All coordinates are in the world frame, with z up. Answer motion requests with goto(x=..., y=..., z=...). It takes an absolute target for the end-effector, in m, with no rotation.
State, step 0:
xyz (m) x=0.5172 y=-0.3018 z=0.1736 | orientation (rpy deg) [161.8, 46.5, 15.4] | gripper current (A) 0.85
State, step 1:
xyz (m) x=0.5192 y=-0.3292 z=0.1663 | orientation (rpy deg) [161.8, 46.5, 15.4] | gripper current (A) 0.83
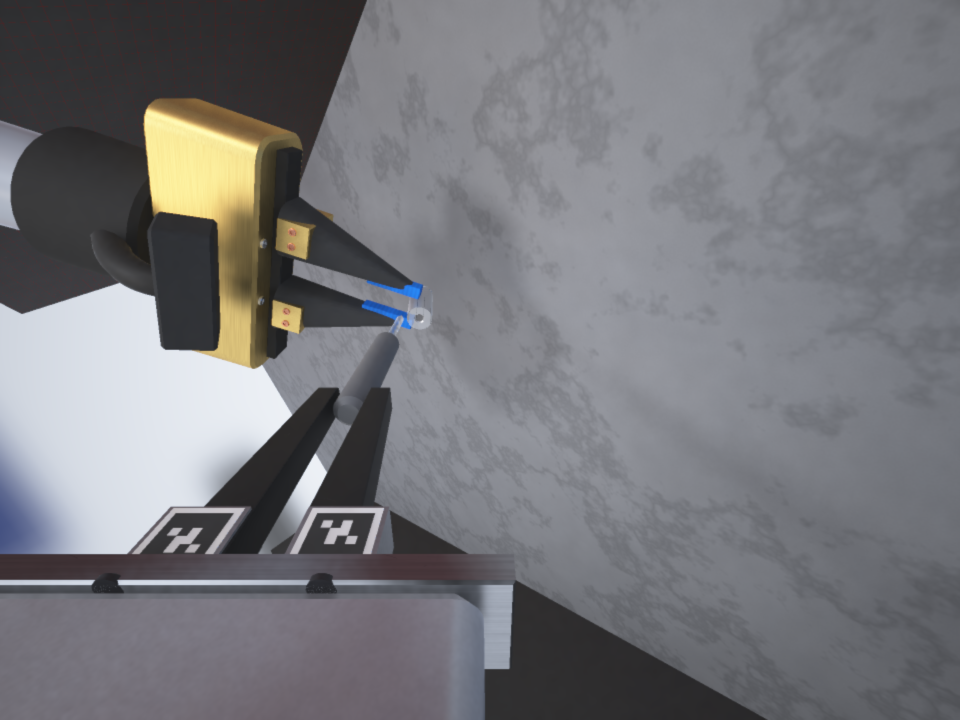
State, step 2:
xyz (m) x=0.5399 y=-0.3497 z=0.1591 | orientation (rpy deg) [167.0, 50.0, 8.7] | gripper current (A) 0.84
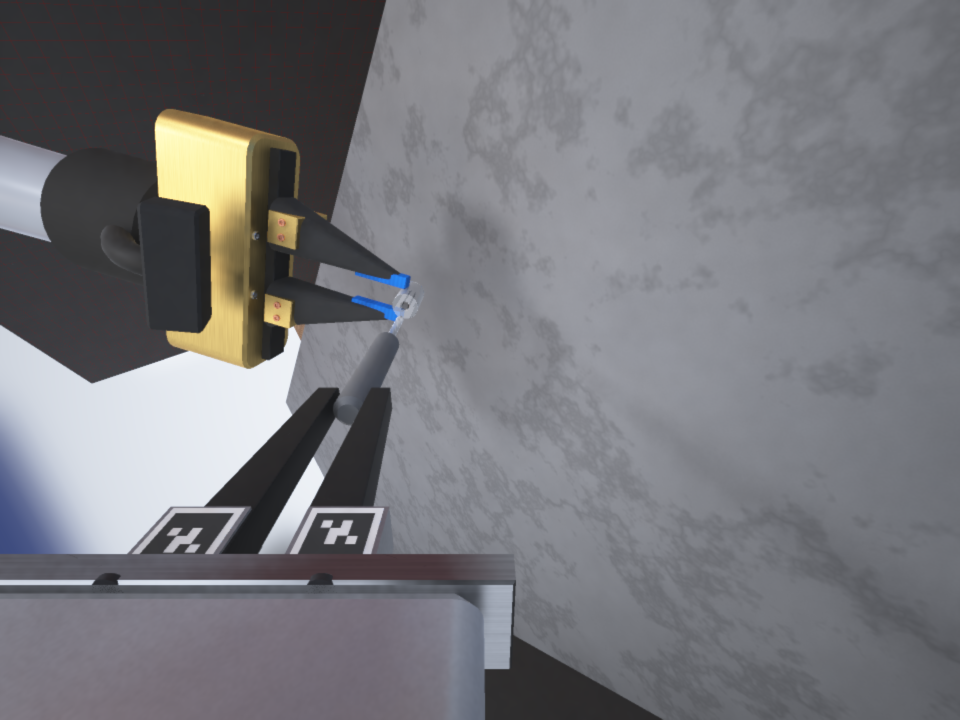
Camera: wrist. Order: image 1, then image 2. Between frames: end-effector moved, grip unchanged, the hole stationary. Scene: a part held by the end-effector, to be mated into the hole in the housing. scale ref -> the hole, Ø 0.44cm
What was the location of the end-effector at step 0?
x=0.5172 y=-0.3018 z=0.1736
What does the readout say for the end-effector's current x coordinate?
0.5399
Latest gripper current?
0.84 A
